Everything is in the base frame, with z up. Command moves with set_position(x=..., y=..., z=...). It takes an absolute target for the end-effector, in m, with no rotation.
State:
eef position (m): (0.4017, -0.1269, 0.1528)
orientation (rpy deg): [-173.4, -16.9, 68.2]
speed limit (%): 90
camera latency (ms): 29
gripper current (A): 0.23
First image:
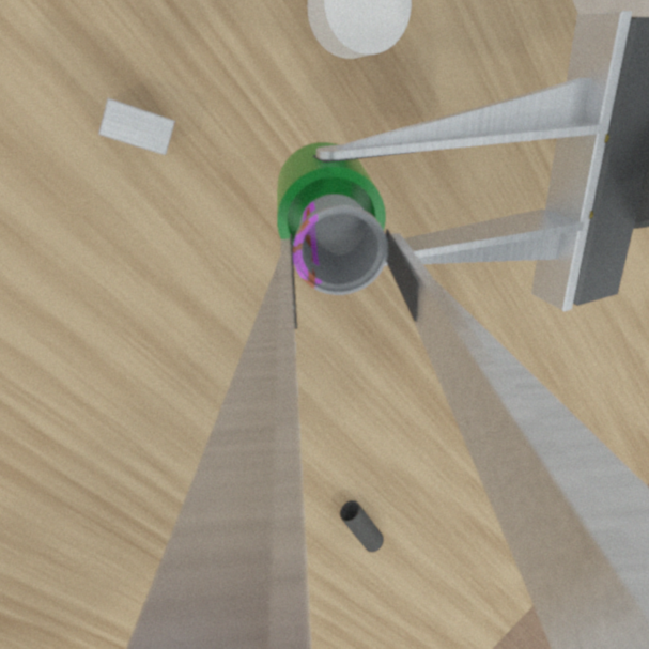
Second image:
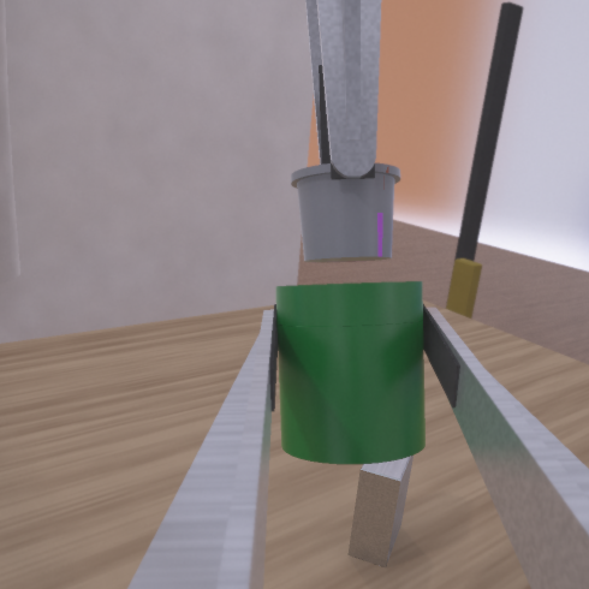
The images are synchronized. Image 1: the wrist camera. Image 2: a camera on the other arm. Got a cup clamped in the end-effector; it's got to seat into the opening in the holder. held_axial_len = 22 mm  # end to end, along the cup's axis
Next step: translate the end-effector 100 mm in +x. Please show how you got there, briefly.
Now at (0.4017, -0.1269, 0.1528)
Move by (0.1000, 0.0000, 0.0000)
x: 0.4017 + 0.1000 = 0.5017
y: -0.1269 + 0.0000 = -0.1269
z: 0.1528 + 0.0000 = 0.1528
Answer: set_position(x=0.5017, y=-0.1269, z=0.1528)
